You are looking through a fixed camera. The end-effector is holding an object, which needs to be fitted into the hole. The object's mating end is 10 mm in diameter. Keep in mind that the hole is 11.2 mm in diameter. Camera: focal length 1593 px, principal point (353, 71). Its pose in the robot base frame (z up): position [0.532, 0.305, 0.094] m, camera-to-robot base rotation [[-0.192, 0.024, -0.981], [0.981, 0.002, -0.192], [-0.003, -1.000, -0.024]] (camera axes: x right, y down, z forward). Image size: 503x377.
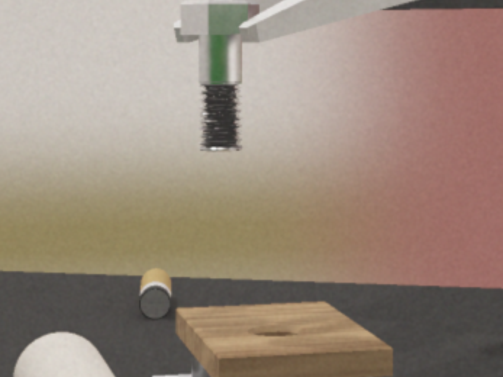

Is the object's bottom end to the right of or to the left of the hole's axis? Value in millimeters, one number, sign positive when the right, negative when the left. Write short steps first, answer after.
Tip at (220, 149), hole at (276, 330)
Gap along the axis ≈ 42.9 mm
Pushed straight in, it lands at (221, 341)
Its miss has a component of 54.9 px to the left
Scale that way ≈ 4.4 px/mm
Offset = 54.9 / 4.4 = 12.5 mm
Final answer: -12.5

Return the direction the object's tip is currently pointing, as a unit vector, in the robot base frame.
[0.00, 0.00, -1.00]

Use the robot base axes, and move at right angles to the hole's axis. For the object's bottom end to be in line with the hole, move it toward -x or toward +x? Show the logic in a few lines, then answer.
Move to the right ≈ 12.5 mm, along [-0.26, 0.97, 0.00]
Move further from the camera ≈ 11.7 mm, along [-0.97, -0.26, 0.00]
x: 12.5 × -0.26 + 11.7 × -0.97 = -14.6 mm
Final answer: -x

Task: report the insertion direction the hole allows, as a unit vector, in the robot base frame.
[0.00, 0.00, -1.00]

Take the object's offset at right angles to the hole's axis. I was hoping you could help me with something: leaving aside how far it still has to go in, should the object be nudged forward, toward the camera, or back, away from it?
back

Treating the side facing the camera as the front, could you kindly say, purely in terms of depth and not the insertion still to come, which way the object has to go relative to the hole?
Toward the back

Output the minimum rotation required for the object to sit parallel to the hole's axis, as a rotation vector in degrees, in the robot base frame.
[0, 0, 0]

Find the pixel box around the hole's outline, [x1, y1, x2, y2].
[252, 326, 300, 335]

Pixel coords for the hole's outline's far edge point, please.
(276, 326)

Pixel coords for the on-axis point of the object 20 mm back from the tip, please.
(220, 60)

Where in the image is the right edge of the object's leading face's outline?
(242, 149)

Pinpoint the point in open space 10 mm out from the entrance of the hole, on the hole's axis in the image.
(276, 287)

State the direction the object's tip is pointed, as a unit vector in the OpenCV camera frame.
[0.00, 1.00, 0.02]

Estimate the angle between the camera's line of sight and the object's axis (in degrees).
86

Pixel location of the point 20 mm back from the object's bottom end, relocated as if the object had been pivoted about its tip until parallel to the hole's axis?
(220, 60)
